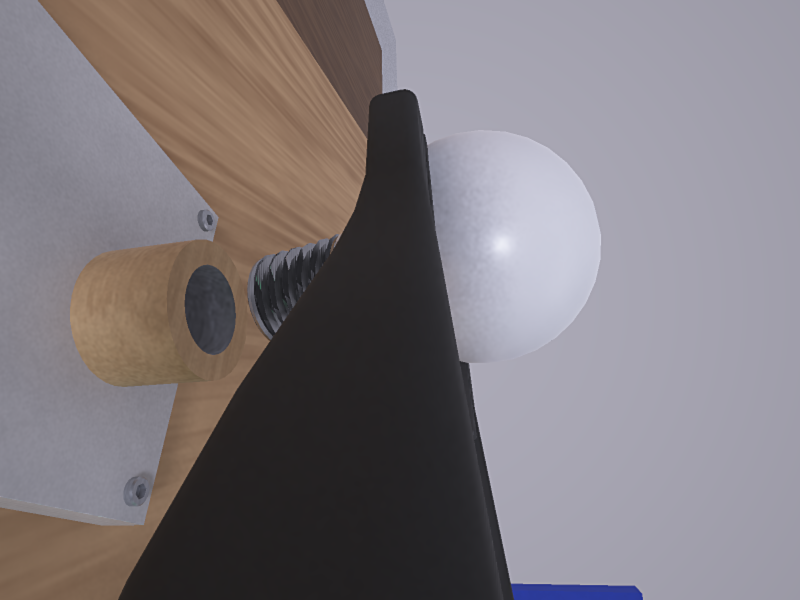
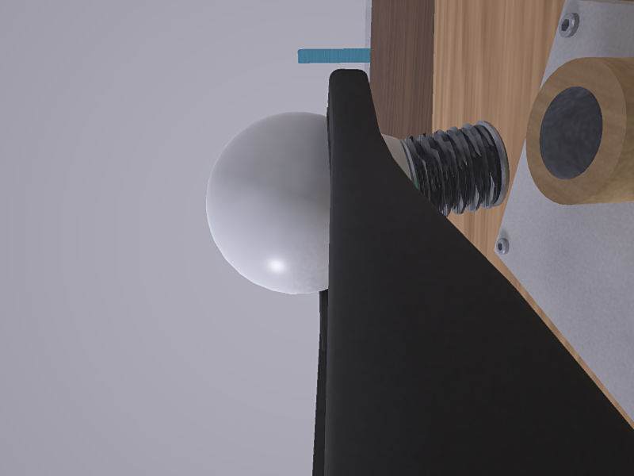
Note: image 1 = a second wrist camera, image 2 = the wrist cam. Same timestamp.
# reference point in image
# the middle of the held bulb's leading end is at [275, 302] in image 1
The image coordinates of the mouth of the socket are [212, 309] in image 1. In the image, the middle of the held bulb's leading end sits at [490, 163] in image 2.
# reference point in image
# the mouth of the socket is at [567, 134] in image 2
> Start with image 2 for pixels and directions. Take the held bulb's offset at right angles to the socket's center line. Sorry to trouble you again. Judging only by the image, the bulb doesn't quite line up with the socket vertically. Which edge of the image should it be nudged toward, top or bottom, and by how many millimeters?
Top, 5.1 mm
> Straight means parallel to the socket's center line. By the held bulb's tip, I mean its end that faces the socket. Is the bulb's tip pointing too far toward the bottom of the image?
No
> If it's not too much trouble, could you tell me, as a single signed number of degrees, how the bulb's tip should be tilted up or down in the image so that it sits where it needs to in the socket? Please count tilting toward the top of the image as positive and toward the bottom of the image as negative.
-10°
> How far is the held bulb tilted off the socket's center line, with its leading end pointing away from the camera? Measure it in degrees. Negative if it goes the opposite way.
-6
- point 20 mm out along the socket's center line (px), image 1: [309, 299]
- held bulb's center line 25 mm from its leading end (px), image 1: [403, 268]
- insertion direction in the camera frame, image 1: [-0.97, 0.09, 0.21]
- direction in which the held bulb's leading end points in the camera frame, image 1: [-0.91, 0.22, 0.35]
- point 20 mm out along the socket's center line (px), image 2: [468, 137]
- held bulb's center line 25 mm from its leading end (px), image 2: [362, 190]
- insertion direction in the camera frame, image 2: [0.99, -0.05, 0.09]
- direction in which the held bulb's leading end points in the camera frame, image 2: [0.98, -0.20, -0.04]
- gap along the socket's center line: 1.57 cm
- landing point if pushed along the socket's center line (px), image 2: [567, 161]
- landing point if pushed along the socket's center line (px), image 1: [196, 310]
